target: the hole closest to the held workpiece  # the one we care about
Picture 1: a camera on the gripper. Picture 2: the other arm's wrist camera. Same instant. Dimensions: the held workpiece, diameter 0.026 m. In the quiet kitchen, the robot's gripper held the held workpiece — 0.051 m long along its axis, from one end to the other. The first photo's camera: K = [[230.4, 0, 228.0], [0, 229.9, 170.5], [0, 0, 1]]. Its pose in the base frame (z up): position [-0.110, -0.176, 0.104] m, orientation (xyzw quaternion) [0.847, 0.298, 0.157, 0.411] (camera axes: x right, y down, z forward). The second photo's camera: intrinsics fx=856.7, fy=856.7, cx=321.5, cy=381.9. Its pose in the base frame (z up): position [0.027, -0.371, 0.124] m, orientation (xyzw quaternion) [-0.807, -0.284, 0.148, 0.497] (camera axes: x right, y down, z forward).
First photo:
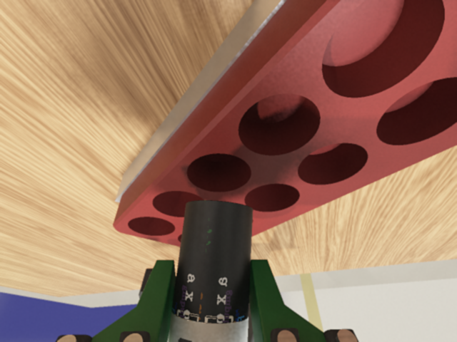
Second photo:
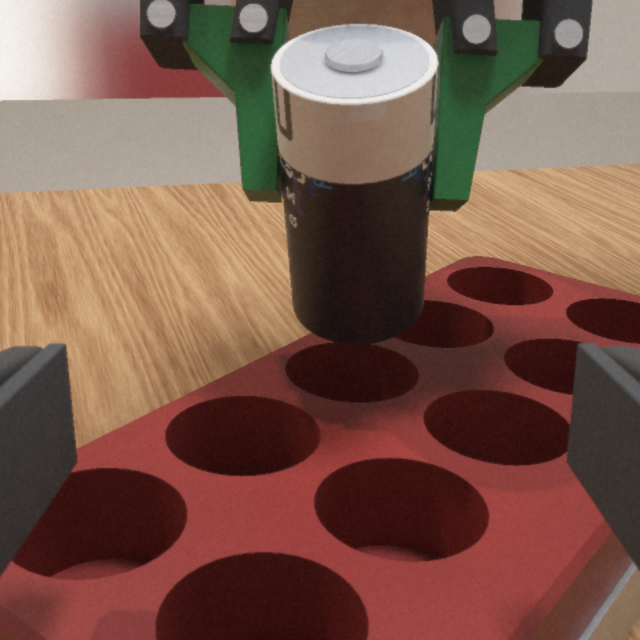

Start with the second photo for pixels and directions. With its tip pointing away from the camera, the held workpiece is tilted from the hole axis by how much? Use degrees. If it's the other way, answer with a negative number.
20

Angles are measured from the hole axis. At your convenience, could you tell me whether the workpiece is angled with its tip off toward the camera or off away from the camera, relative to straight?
Away

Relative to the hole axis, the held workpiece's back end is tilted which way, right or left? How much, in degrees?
Left, 4 degrees

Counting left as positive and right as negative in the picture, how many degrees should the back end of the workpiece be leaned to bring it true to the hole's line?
-4°

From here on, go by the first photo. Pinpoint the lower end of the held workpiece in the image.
[219, 206]

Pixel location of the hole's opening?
[219, 174]

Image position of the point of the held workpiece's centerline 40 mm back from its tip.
[209, 325]

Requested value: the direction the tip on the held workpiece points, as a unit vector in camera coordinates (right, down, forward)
[0.08, -0.95, 0.32]

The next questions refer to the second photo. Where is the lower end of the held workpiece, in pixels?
[357, 300]

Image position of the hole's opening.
[352, 370]

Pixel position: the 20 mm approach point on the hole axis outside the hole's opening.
[358, 279]

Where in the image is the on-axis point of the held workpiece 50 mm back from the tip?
[354, 59]

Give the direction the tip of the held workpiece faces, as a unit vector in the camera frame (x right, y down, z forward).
[0.04, 0.68, 0.73]

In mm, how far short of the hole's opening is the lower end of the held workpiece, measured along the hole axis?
15.5 mm

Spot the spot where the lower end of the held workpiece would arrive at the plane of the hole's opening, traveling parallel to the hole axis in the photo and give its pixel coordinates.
[353, 370]

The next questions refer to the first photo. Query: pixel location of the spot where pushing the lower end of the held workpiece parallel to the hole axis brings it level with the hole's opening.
[219, 174]

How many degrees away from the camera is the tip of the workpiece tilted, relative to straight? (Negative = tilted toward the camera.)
-19°

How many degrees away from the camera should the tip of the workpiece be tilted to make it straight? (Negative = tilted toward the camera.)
19°
